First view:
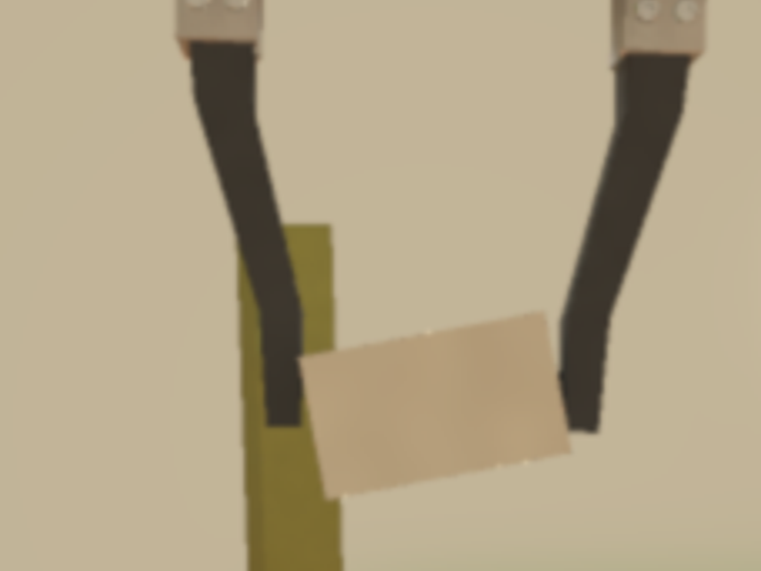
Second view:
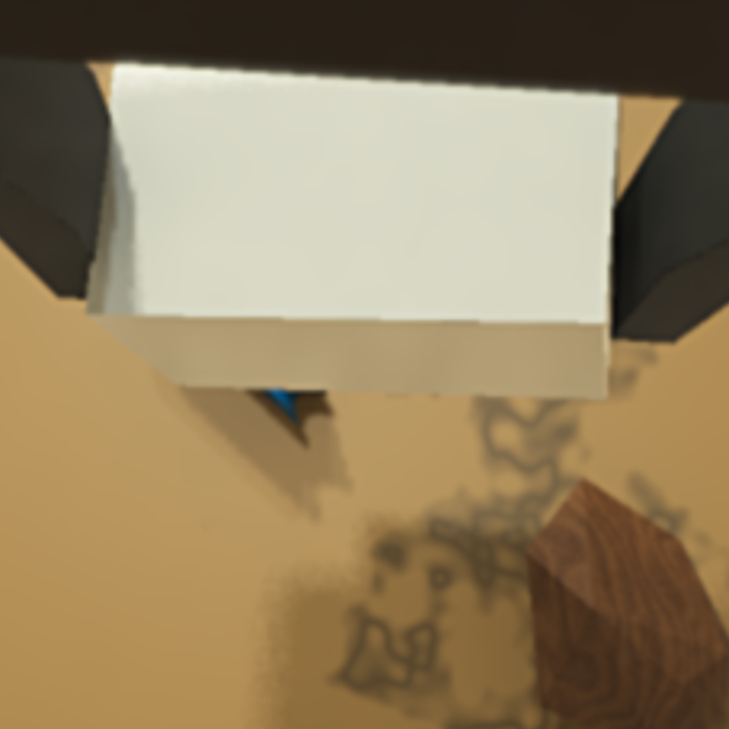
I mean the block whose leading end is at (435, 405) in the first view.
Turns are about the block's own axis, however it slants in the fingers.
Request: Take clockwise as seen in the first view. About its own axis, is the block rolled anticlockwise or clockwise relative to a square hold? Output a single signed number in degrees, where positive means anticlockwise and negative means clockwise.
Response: +12
